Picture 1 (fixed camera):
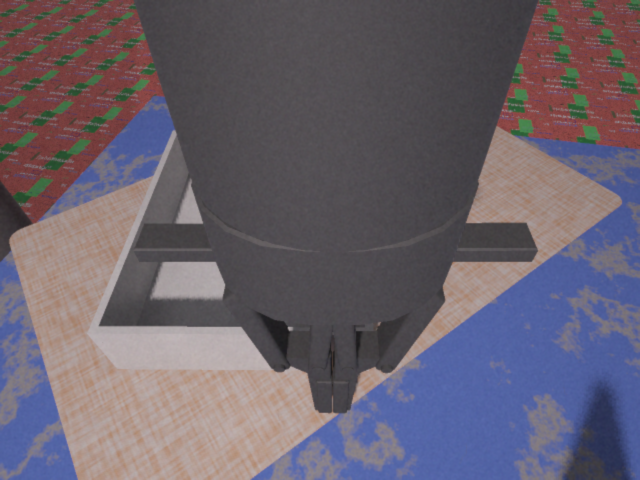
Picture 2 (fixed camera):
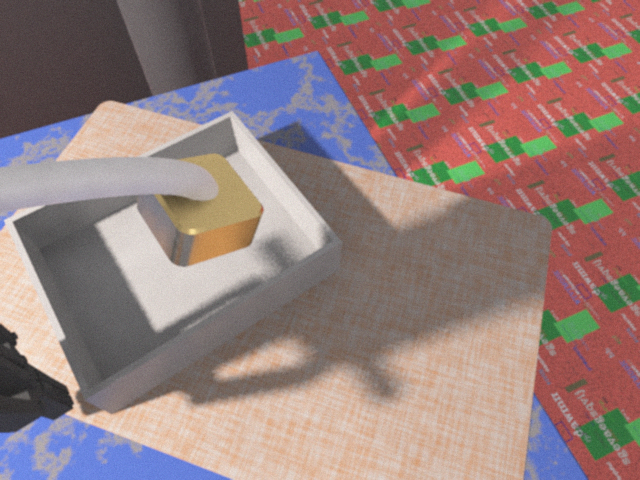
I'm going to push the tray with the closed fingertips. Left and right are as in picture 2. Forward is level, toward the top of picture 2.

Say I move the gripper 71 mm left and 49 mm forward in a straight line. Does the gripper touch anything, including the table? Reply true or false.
false
